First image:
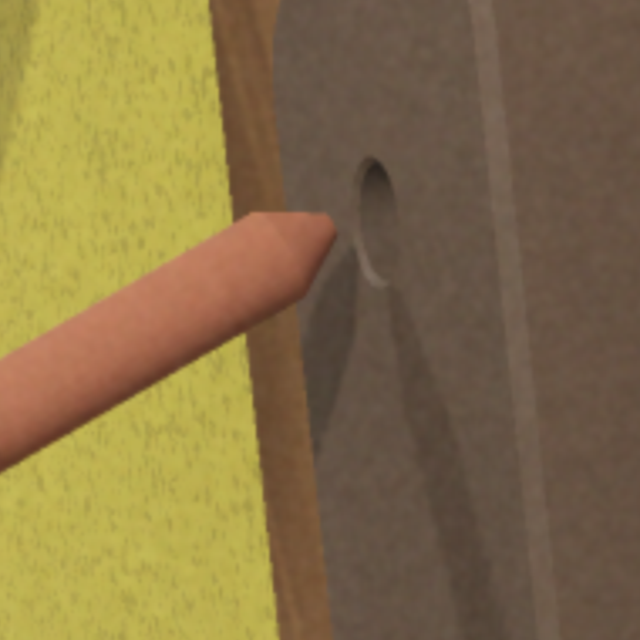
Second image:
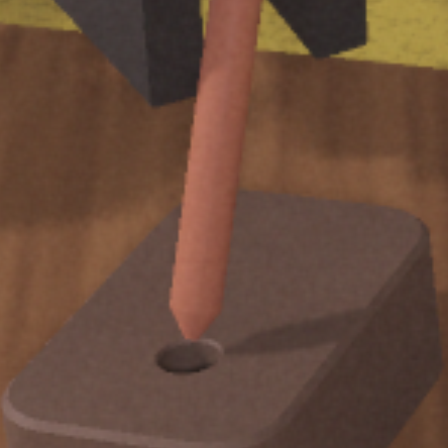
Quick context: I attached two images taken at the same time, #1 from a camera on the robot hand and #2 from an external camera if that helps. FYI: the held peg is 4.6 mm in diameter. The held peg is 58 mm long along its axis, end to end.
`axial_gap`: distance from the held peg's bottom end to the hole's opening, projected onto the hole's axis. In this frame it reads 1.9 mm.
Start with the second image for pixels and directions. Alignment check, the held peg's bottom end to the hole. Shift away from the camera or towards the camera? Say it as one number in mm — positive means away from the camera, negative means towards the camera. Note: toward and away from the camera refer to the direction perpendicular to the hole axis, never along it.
0.4
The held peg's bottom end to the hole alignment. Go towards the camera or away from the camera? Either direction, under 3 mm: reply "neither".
neither
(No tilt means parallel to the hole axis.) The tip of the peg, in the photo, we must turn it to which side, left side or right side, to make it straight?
right
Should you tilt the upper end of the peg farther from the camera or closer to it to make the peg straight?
closer
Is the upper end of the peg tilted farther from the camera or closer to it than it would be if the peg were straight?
farther
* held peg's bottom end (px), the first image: (330, 225)
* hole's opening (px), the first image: (374, 222)
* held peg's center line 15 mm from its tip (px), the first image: (49, 387)
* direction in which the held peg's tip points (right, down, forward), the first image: [0.87, -0.50, 0.02]
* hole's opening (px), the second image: (189, 355)
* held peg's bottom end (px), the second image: (191, 338)
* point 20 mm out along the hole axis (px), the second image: (162, 157)
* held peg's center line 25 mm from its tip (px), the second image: (228, 60)
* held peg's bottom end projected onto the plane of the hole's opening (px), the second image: (194, 357)
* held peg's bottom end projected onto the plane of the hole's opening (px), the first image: (370, 220)
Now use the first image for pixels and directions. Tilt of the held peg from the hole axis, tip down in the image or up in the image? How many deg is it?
up, 23.4°
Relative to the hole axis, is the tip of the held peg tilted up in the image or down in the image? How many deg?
up, 23.4°
